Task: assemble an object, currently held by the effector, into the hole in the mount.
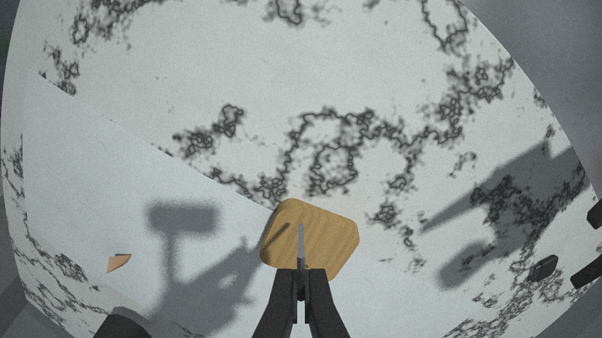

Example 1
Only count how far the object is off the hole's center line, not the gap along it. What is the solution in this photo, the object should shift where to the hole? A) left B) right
B

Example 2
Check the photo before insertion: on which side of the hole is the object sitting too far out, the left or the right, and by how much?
The left, 5.3 mm

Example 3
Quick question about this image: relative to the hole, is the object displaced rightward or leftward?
It's displaced leftward.

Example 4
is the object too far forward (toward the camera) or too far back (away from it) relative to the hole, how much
too far forward, 53.1 mm

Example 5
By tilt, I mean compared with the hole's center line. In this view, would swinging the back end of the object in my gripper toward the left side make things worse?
No

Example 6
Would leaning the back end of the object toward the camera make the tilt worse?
Yes

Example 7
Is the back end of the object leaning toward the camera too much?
Yes
